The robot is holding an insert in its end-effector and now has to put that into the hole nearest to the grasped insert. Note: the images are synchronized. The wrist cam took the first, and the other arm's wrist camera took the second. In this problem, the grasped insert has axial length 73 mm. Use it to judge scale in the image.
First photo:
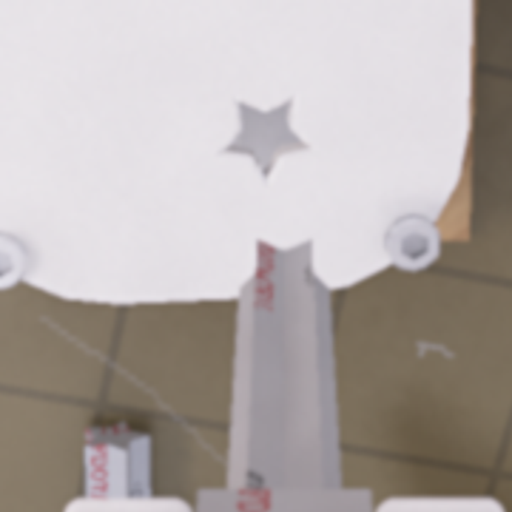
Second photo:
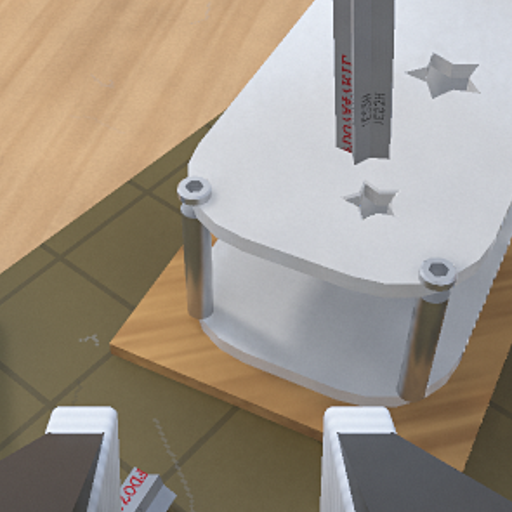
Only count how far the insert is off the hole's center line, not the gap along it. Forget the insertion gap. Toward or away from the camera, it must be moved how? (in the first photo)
Toward the camera
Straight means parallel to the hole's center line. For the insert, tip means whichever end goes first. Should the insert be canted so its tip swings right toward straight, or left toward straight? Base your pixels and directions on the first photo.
Left
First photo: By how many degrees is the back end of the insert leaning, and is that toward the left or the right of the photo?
5°, toward the left.
